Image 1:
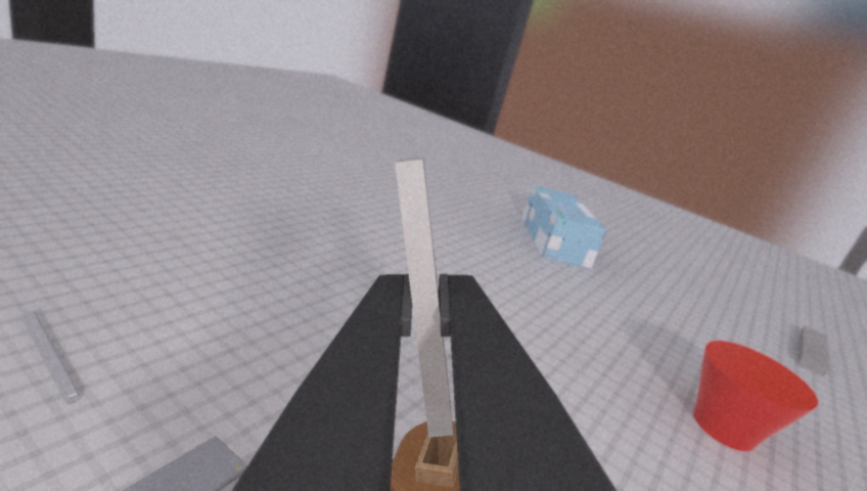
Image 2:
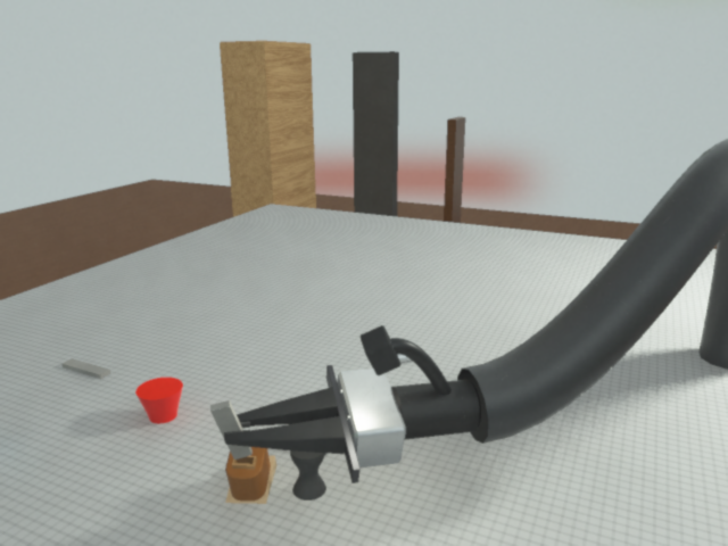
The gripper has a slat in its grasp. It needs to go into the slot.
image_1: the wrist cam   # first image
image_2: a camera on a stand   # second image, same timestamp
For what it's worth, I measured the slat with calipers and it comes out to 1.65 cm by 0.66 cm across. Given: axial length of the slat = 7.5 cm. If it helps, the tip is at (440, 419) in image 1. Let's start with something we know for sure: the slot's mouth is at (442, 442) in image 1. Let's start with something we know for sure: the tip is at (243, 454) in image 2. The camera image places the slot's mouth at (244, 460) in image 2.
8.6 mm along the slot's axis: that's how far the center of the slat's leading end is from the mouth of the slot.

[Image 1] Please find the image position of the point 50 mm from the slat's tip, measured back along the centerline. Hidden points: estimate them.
(421, 252)

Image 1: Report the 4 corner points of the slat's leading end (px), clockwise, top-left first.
(429, 405), (451, 403), (453, 435), (428, 438)

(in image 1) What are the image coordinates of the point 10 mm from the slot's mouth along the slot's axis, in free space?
(440, 415)

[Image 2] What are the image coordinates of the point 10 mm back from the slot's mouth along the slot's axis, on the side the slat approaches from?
(242, 453)

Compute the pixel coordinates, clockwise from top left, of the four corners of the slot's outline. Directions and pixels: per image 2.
(235, 456), (254, 457), (252, 463), (233, 463)

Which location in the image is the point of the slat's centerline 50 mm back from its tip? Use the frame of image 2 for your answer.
(228, 422)

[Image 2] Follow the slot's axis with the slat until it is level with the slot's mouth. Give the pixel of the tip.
(244, 460)

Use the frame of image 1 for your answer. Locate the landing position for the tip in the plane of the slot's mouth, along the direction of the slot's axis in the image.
(441, 443)

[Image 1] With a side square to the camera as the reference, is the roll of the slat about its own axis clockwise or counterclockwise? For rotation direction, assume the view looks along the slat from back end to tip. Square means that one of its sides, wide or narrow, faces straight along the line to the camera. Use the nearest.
clockwise

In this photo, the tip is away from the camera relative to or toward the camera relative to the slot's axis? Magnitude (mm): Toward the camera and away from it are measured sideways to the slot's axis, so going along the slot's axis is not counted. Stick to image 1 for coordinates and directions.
0 mm

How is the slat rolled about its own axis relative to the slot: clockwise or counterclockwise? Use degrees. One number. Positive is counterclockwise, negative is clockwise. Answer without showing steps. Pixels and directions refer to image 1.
14

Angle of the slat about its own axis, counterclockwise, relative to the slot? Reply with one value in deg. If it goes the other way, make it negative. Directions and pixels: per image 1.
14

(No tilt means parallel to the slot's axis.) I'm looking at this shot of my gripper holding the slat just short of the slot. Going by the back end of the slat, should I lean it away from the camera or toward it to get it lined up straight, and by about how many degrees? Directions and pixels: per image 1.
Toward the camera, 7°

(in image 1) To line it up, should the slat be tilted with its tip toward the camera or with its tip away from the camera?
Tilt it 7° with its tip away from the camera.

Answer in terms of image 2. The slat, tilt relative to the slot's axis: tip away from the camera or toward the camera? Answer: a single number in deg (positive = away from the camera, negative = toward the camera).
3
